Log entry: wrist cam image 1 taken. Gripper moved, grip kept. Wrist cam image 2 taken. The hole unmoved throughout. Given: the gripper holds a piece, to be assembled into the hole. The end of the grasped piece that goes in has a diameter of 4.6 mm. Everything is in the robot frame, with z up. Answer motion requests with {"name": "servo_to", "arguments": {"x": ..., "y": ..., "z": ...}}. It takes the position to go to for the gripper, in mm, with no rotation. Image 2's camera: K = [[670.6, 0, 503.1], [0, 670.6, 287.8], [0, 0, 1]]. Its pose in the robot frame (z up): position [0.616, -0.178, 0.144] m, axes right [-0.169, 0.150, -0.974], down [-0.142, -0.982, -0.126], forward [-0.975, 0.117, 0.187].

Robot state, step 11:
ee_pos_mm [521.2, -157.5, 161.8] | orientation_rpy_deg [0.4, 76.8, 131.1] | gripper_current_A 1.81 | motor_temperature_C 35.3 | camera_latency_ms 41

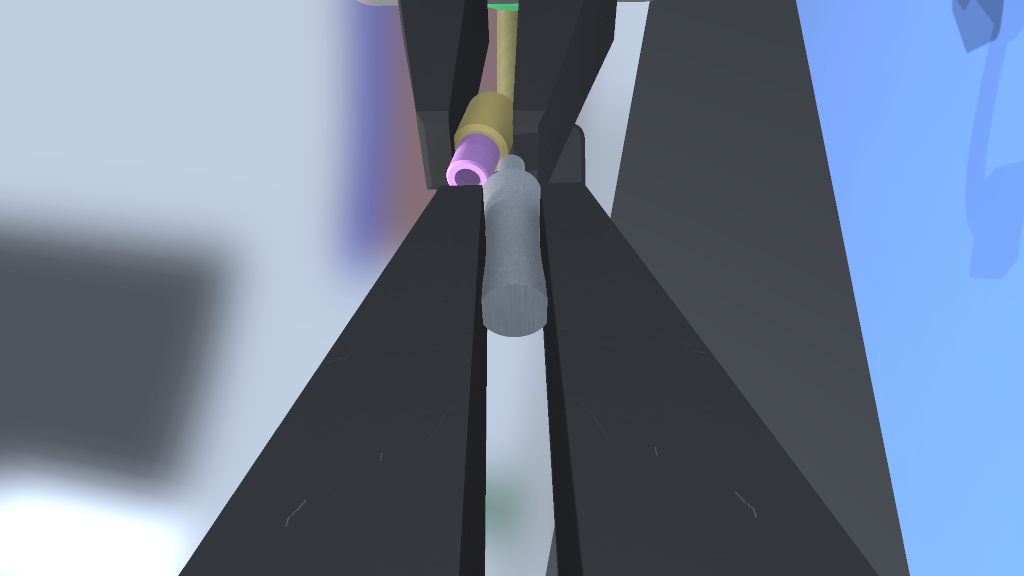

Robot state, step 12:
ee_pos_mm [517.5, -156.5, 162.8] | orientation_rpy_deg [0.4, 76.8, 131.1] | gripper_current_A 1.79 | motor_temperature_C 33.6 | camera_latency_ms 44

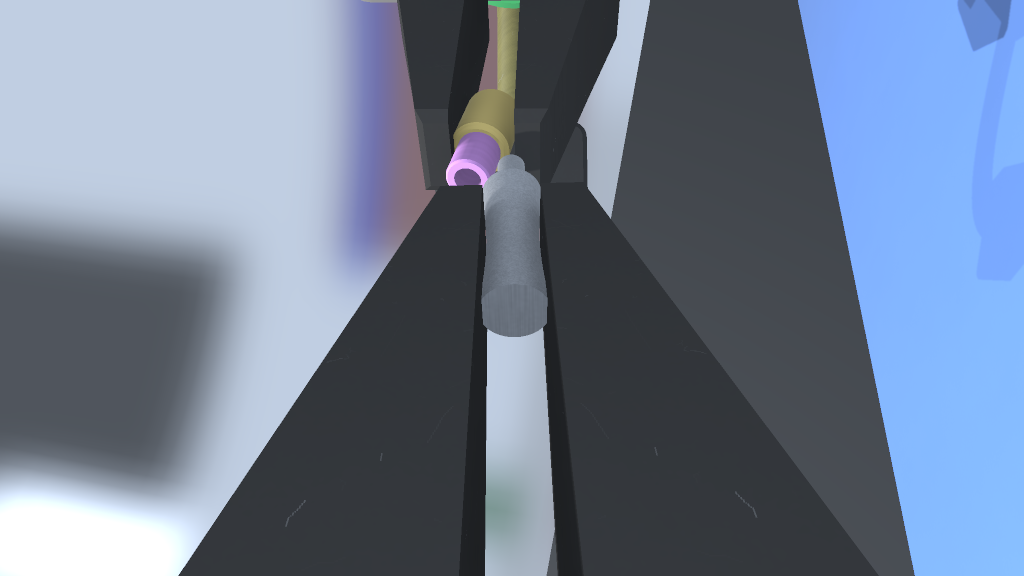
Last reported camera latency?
44 ms
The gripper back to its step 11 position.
{"name": "servo_to", "arguments": {"x": 521.2, "y": -157.5, "z": 161.8}}
